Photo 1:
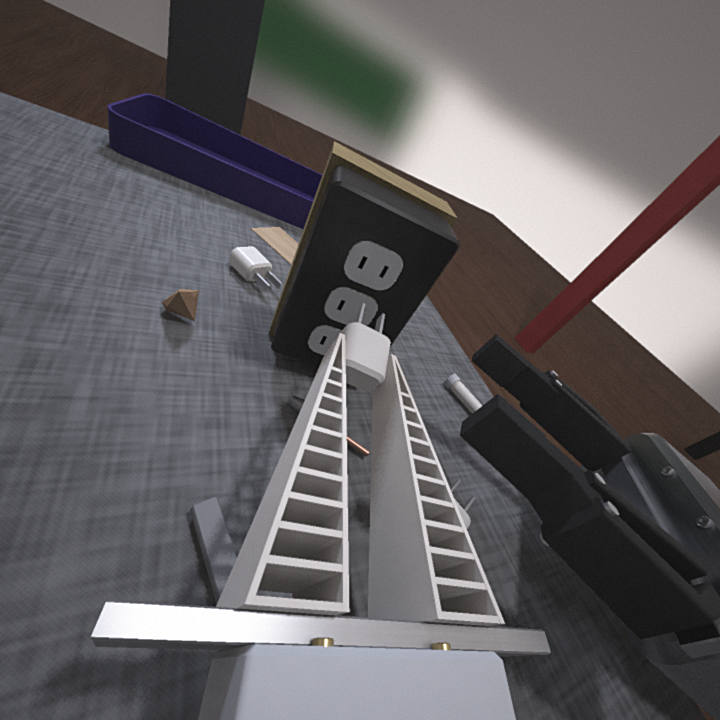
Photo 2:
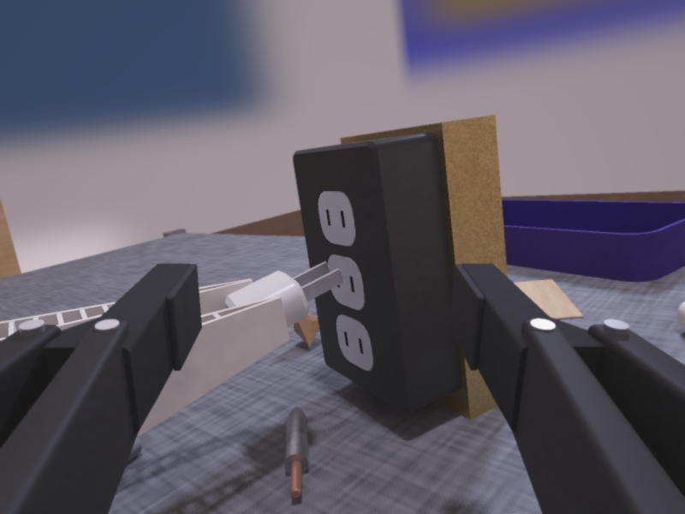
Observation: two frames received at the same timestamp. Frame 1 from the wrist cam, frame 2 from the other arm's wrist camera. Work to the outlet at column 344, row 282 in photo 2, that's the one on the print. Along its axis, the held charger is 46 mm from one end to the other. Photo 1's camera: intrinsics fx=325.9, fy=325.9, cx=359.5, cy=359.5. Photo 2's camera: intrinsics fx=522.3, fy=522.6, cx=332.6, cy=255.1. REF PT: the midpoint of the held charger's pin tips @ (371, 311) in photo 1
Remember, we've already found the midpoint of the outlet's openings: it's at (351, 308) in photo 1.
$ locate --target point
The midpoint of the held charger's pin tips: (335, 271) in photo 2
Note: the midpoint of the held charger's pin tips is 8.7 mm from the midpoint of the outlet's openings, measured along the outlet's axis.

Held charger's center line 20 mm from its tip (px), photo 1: (365, 337)
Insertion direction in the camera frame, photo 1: [-0.02, -0.68, 0.73]
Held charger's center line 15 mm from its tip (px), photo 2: (304, 287)
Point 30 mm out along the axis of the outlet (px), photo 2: (284, 300)
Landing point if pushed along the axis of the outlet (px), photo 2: (352, 266)
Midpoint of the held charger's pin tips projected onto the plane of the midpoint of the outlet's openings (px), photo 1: (370, 302)
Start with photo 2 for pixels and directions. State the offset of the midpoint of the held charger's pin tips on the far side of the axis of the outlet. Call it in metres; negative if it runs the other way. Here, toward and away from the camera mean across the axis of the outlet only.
-0.0107
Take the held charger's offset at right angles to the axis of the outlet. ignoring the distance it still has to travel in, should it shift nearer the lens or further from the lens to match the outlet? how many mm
further from the lens, 10.7 mm
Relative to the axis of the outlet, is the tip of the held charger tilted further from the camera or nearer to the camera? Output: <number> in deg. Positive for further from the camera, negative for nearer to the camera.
-10
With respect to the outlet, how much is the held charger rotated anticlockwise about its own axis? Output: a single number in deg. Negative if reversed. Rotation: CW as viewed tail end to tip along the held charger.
-4
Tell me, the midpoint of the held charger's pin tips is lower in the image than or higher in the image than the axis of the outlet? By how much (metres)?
0.0057 m higher
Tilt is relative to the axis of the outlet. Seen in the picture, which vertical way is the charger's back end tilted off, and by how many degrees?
Down, 11°
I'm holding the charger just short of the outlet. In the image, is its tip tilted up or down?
Up
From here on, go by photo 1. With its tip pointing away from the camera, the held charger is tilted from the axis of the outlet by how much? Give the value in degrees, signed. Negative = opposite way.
-9
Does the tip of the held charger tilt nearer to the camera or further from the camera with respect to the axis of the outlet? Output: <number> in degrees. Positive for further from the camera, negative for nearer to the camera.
-9
